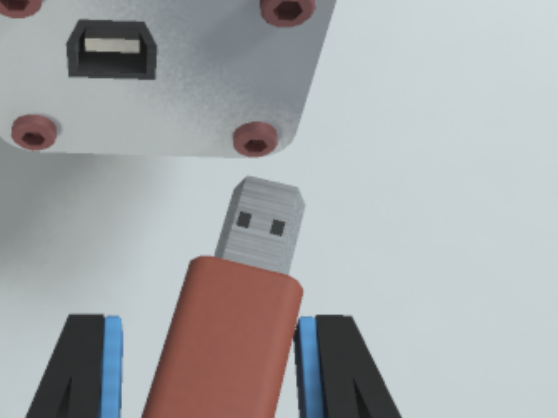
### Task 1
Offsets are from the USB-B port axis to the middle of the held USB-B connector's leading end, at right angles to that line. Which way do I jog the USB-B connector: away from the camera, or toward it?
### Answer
toward
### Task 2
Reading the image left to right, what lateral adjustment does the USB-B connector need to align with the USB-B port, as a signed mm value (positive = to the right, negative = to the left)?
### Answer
-18 mm
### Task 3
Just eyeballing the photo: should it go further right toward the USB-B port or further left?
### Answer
It should go further left.
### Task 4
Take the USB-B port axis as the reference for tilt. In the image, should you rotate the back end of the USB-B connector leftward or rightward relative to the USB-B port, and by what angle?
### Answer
Rightward, 16°
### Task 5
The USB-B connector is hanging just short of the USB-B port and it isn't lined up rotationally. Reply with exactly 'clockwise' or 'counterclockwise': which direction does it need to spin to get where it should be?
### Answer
clockwise
